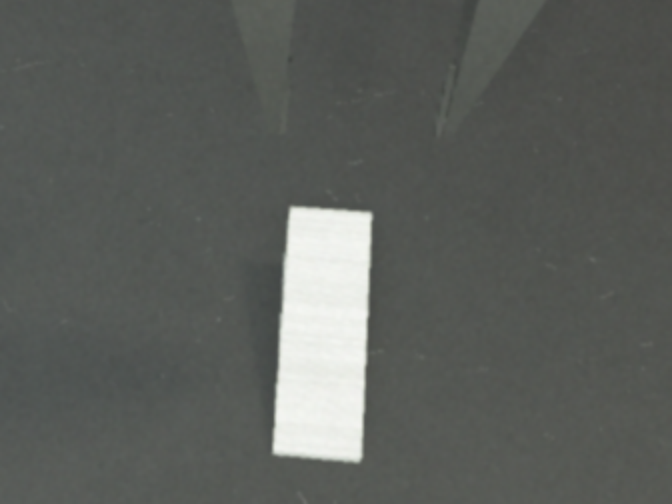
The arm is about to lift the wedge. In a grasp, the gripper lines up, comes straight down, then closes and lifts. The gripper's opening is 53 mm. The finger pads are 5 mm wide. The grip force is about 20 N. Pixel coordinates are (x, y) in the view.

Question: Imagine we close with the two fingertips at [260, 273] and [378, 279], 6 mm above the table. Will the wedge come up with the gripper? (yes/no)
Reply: yes
